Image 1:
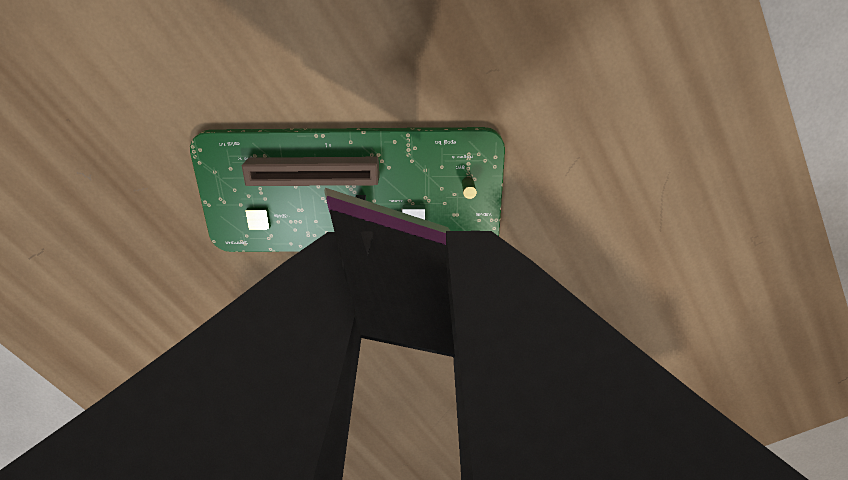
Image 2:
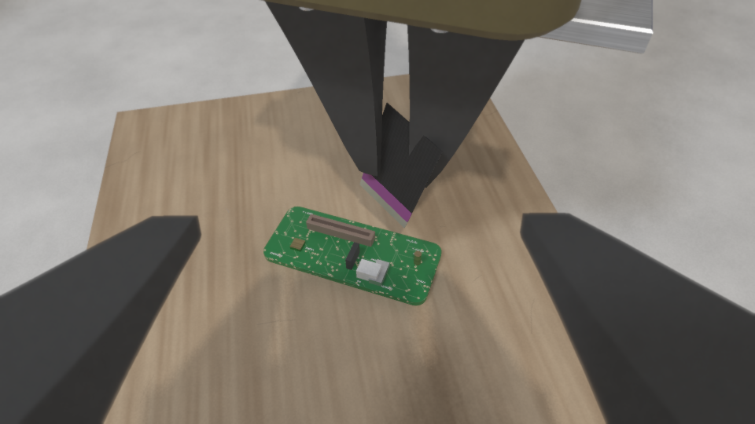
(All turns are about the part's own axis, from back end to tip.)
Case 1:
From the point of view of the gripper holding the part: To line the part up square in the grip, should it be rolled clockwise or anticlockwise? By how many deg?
25 deg anticlockwise
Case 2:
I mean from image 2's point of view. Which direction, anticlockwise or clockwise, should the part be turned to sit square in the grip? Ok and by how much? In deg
25 deg anticlockwise
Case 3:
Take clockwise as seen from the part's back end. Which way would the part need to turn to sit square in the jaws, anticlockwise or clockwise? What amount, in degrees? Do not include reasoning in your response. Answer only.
25 deg anticlockwise
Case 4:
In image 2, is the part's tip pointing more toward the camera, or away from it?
away
